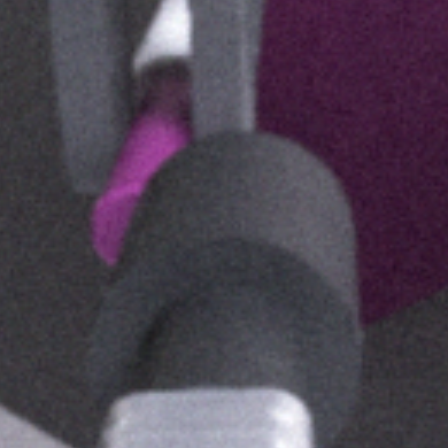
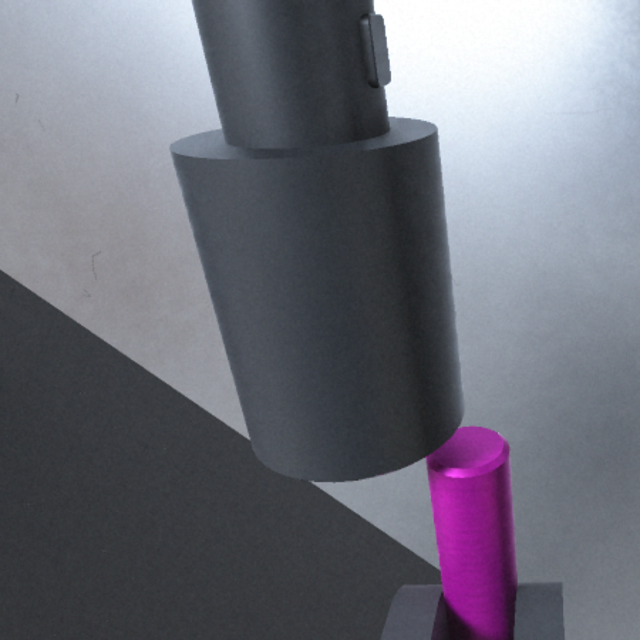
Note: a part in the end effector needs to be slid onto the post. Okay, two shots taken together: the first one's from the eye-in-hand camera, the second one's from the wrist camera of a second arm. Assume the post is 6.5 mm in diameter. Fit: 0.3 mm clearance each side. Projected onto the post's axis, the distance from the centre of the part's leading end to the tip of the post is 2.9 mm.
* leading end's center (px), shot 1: (241, 237)
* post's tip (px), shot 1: (135, 231)
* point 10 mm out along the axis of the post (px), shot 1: (118, 285)
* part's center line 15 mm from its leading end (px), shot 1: (229, 325)
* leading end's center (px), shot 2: (362, 420)
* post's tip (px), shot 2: (467, 446)
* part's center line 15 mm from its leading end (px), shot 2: (326, 224)
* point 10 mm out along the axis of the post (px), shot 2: (455, 329)
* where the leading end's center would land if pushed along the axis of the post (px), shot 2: (367, 451)
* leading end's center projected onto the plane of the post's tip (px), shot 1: (243, 222)
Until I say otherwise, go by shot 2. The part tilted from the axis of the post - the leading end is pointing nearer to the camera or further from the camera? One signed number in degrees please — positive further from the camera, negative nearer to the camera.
0
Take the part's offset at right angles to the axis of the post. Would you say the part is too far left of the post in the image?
Yes
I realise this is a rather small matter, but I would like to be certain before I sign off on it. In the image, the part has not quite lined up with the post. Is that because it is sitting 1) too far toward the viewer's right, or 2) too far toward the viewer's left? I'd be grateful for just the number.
2
